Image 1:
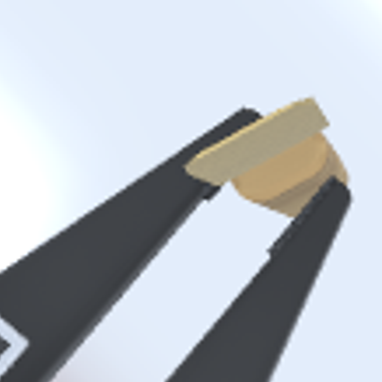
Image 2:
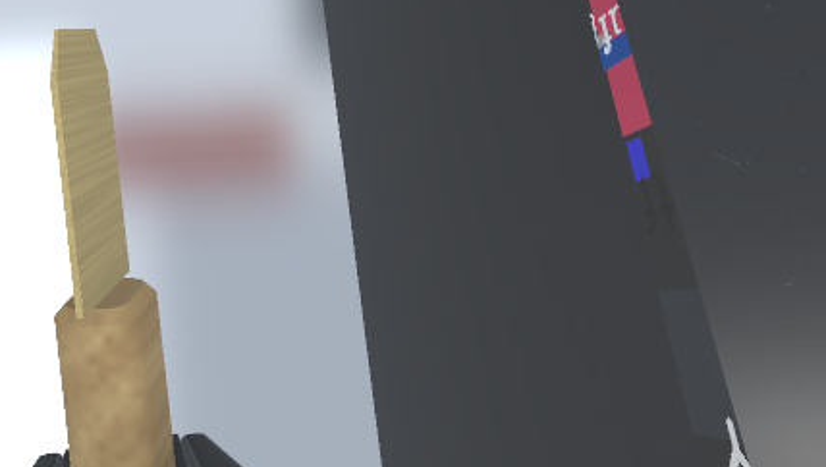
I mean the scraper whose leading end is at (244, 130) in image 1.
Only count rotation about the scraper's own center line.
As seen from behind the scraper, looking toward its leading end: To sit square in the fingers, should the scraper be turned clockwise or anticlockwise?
Clockwise
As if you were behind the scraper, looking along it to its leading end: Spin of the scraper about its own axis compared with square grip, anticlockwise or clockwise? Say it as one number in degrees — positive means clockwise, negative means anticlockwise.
-21
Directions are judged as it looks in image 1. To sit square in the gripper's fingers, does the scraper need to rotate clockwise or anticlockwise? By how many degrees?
Anticlockwise, 21°
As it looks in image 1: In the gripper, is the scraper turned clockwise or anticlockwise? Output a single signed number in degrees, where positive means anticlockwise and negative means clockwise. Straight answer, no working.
-21
